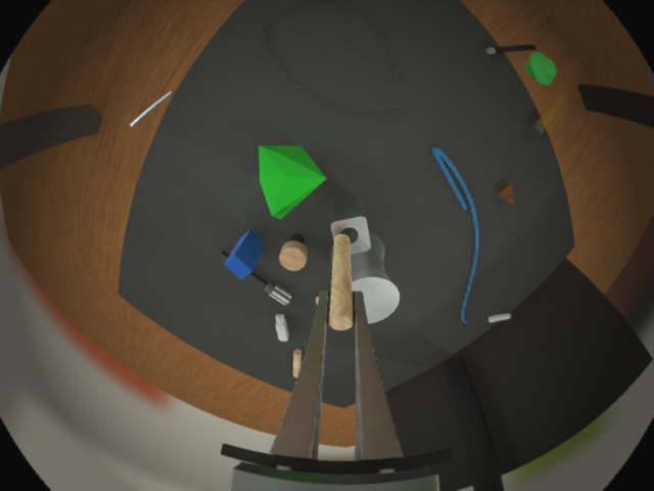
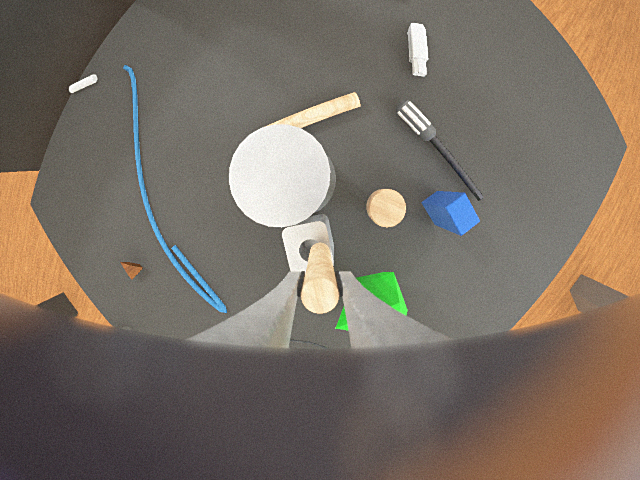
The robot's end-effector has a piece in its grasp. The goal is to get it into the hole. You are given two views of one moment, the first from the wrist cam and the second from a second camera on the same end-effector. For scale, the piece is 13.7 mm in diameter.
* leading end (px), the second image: [319, 252]
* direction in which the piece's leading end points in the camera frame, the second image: [0.00, -0.13, 0.99]
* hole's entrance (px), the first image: [349, 235]
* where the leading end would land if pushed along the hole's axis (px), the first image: [341, 236]
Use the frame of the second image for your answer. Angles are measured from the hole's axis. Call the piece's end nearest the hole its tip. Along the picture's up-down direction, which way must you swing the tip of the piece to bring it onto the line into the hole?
Upward
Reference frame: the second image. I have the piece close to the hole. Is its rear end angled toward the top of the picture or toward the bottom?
Top
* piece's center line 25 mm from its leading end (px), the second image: [319, 260]
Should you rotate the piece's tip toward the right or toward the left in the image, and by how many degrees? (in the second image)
Toward the right, 3°
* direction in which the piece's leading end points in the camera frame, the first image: [0.06, -0.55, 0.83]
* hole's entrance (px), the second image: [310, 250]
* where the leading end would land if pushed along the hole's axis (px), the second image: [320, 249]
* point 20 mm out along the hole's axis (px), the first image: [351, 247]
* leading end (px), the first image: [341, 240]
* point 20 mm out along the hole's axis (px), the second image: [307, 258]
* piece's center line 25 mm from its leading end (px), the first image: [341, 257]
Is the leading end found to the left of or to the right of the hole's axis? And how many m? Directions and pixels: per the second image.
0.0071 m right
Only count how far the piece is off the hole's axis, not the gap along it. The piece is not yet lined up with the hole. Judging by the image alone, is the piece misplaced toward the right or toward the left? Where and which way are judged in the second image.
Toward the right
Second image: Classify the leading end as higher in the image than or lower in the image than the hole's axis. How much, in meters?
0.0008 m higher
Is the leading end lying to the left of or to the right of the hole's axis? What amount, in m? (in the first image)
0.0071 m left
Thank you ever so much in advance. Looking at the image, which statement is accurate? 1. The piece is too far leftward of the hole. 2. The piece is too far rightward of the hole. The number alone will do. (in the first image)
1
